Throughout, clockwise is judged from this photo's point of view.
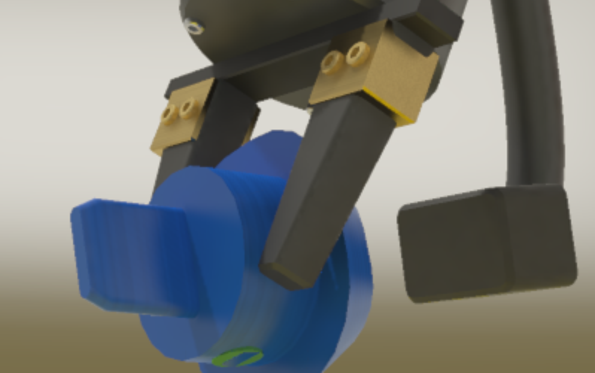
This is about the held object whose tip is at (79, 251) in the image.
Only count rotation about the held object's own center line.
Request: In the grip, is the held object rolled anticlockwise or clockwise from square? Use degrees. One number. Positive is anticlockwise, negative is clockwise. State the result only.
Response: 15.1

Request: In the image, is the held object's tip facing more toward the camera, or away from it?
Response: toward

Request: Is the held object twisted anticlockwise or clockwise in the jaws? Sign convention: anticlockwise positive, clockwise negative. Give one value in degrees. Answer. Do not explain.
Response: 15.1
